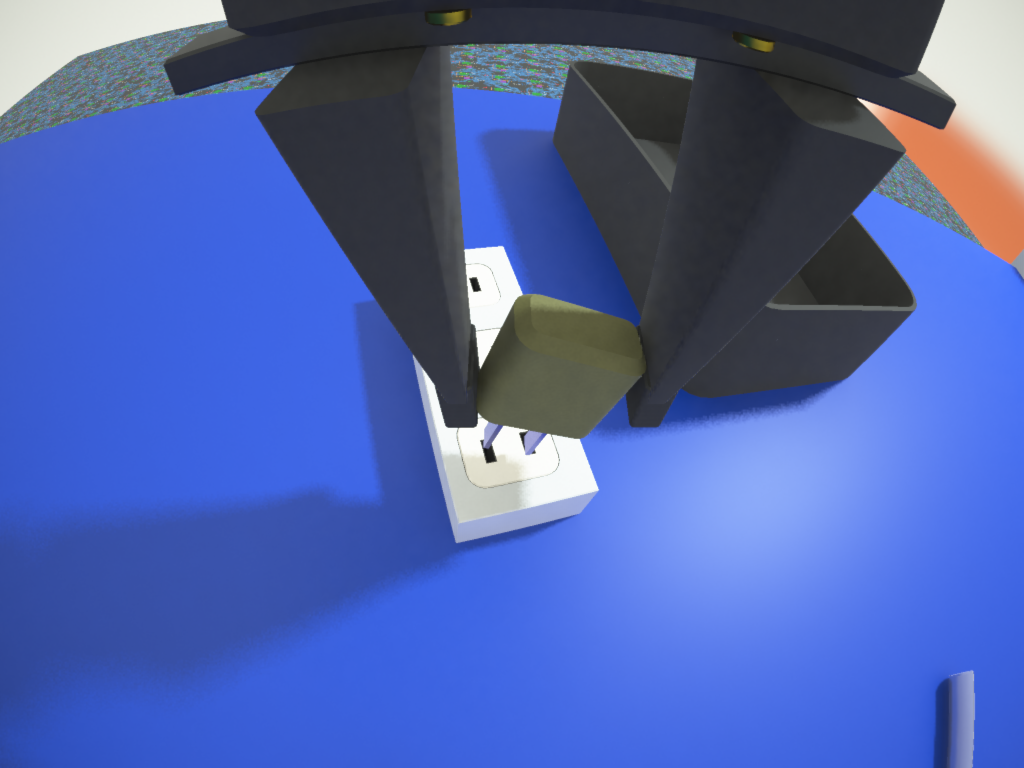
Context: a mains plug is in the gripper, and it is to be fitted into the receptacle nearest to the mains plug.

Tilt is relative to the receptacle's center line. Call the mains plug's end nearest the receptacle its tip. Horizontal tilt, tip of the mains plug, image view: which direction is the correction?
Right
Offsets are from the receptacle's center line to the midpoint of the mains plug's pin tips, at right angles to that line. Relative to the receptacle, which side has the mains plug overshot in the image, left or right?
Left
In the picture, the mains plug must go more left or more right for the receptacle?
More right
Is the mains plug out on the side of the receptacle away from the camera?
No
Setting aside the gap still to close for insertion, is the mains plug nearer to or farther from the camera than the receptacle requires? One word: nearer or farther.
nearer
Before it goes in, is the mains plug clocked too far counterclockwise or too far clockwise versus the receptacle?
clockwise
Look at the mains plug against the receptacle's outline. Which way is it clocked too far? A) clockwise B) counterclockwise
A
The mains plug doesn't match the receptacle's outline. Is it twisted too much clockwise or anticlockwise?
clockwise
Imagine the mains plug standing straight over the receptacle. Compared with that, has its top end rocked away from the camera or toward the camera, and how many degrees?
Away from the camera, 7 degrees.
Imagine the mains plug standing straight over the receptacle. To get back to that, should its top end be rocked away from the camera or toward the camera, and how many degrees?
Toward the camera, 7 degrees.
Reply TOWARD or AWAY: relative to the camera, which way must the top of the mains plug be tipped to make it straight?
TOWARD
